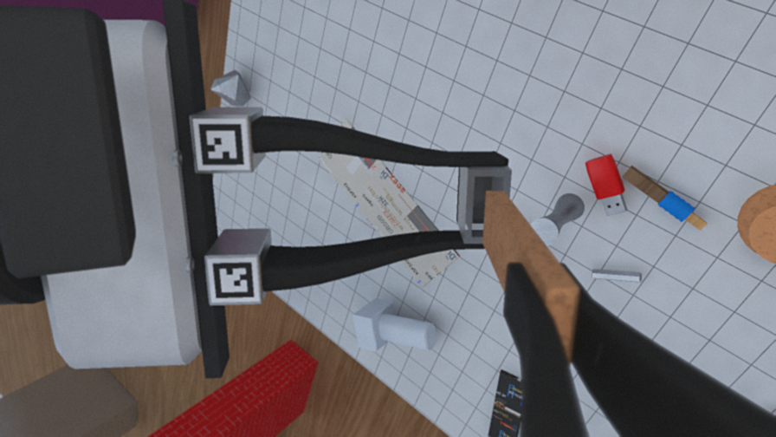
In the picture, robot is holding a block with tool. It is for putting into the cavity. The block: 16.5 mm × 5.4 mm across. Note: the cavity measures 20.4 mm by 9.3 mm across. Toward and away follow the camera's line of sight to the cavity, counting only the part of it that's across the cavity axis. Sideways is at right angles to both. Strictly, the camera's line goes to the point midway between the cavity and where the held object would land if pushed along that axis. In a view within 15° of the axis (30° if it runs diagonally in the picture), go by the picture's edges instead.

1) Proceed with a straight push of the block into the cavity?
Yes. It's lined up and straight, so push it straight in.
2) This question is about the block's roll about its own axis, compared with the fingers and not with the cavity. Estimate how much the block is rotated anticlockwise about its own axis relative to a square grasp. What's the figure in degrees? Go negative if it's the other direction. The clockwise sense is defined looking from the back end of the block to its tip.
0
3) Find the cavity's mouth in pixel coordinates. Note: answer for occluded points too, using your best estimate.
(487, 207)
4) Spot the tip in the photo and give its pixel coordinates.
(492, 216)
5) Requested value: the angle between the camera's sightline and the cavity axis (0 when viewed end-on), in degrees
18
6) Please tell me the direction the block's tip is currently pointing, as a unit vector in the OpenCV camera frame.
[0.03, -0.29, 0.96]
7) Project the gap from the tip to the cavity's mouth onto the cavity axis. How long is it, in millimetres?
10 mm
